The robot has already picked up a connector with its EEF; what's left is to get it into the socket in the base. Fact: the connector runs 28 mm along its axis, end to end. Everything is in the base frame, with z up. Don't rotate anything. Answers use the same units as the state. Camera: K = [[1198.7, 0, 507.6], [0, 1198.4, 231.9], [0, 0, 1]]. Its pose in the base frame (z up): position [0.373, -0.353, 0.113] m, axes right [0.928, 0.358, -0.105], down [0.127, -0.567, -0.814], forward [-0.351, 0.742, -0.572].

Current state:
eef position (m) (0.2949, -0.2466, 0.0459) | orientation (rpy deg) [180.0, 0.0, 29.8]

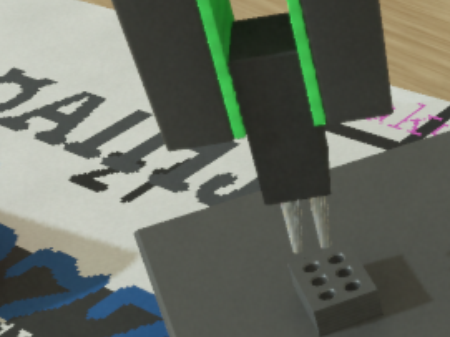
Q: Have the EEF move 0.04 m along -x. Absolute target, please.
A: (0.2549, -0.2466, 0.0459)
